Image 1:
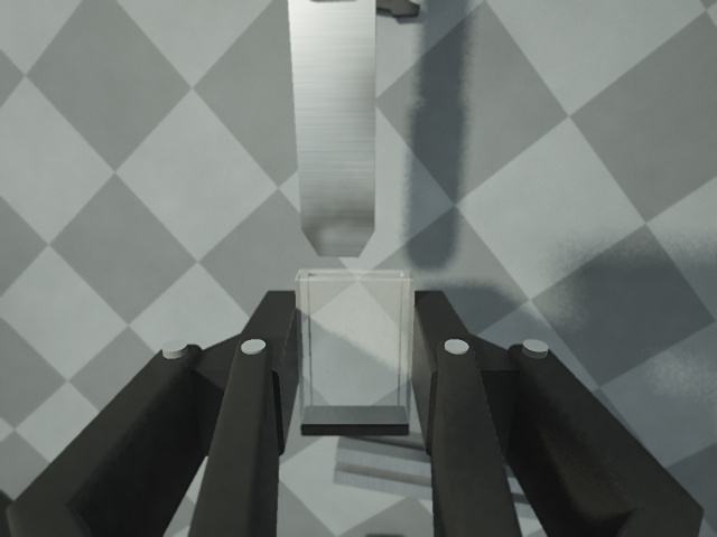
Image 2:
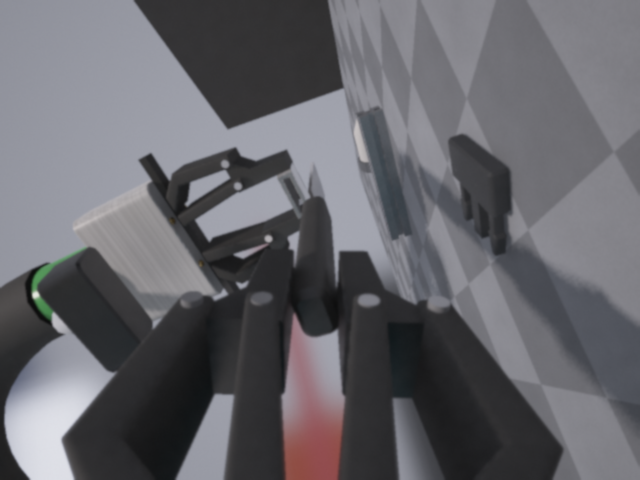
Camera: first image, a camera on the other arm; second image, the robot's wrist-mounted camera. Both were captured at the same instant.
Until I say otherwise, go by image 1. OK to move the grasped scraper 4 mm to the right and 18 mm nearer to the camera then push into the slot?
No. Swing the grasped scraper's rear end 4.7 degrees further from the camera, pivoting on its leading end. Turn it 7.0 degrees anticlockwise, as seen from its rear end. Then make that move, and guide it straight in.
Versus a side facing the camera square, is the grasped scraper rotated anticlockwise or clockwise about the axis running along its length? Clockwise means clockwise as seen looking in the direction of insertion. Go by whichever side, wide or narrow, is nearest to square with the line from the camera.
Clockwise
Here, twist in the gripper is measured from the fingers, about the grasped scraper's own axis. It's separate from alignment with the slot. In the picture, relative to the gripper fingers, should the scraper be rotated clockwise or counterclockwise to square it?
It should be rotated clockwise.
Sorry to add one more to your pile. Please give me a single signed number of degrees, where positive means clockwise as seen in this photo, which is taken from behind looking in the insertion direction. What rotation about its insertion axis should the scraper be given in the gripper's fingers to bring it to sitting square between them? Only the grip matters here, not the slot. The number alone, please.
19.9
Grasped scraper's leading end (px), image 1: (338, 256)
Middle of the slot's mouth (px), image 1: (355, 273)
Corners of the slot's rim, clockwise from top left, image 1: (308, 271), (401, 271), (403, 275), (307, 275)
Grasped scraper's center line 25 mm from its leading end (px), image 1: (336, 167)
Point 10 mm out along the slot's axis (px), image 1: (355, 233)
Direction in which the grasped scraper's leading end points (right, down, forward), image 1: [0.01, 0.94, 0.34]
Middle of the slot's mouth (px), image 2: (295, 195)
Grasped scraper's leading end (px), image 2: (318, 175)
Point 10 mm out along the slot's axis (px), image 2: (295, 200)
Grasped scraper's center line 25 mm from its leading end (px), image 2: (317, 187)
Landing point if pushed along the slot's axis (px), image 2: (318, 175)
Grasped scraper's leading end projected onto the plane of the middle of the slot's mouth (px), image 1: (338, 257)
